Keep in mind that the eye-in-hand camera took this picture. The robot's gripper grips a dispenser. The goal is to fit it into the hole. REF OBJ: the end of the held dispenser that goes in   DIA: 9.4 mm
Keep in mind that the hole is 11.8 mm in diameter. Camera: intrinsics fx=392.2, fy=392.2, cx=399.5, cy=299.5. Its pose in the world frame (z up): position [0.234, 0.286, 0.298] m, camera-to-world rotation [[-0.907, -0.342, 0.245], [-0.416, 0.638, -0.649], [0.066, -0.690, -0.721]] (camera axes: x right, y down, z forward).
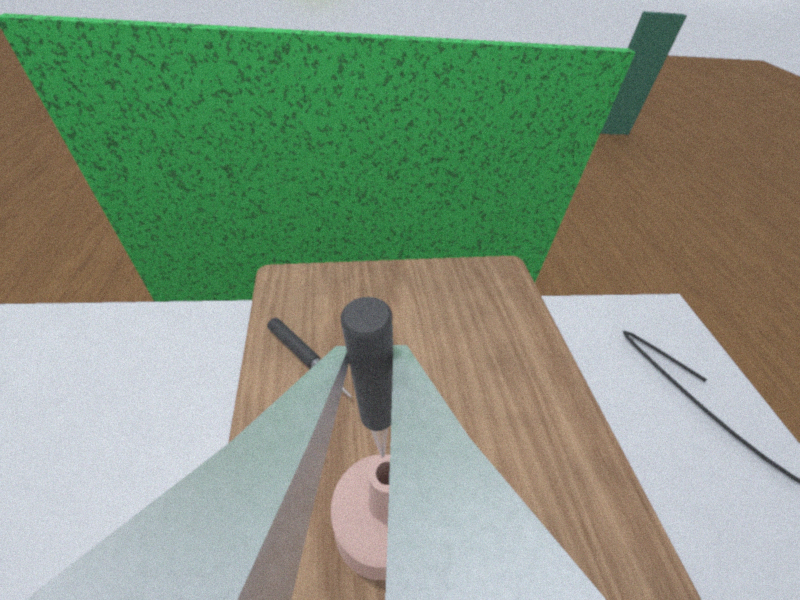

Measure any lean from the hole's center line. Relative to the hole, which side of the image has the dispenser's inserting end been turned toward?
Right
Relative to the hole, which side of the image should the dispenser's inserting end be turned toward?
Left
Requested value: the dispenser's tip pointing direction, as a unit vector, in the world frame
[-0.03, -0.10, -0.99]
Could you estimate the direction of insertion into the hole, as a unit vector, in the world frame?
[0.00, 0.00, -1.00]
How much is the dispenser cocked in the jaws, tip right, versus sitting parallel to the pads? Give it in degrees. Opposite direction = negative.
0.0
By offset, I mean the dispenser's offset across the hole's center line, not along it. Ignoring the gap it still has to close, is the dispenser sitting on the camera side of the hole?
No
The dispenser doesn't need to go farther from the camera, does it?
No, it doesn't.
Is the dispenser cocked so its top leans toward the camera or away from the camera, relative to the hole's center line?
Toward
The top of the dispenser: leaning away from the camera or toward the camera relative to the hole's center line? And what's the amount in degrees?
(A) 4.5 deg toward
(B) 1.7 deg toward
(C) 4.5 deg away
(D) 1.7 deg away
A
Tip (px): (382, 455)
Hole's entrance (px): (387, 473)
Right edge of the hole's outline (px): (398, 474)
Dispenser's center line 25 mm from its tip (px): (380, 436)
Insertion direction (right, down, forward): [-0.07, 0.69, 0.72]
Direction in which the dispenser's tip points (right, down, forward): [0.00, 0.64, 0.77]
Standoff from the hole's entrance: 18.1 mm
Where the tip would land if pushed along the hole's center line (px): (381, 469)
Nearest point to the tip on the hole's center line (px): (388, 458)
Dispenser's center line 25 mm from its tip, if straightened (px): (384, 432)
